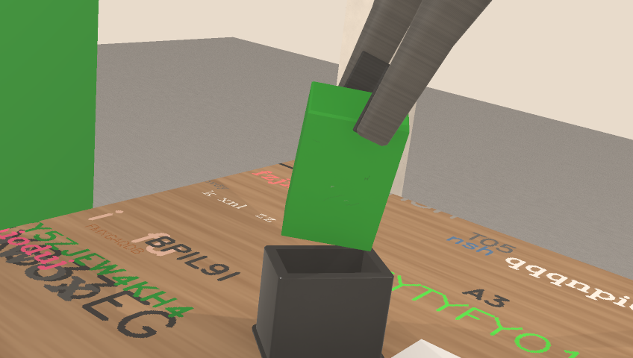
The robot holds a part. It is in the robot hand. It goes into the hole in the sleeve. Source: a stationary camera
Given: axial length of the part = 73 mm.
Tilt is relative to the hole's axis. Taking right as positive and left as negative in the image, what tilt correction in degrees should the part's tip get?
5.8°

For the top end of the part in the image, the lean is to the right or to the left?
right

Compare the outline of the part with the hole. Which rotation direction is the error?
Clockwise

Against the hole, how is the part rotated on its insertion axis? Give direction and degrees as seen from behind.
Clockwise 15.4°

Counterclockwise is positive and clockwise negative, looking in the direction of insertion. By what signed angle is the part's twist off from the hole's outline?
-15.4°

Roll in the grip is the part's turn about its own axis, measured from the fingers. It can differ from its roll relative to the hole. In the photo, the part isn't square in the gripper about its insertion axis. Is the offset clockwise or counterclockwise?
Clockwise

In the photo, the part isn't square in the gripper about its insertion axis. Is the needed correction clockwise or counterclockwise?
Counterclockwise

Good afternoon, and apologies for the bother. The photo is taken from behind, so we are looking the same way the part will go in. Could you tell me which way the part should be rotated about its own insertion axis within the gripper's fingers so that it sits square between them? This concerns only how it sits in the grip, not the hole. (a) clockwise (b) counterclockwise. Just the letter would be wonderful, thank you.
b

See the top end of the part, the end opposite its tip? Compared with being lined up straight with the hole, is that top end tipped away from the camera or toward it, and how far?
Toward the camera, 21.0 degrees.

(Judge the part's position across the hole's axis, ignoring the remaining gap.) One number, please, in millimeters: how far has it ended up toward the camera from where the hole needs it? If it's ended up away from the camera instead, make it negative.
-7.2 mm

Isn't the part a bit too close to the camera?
No

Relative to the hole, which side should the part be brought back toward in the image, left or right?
Right
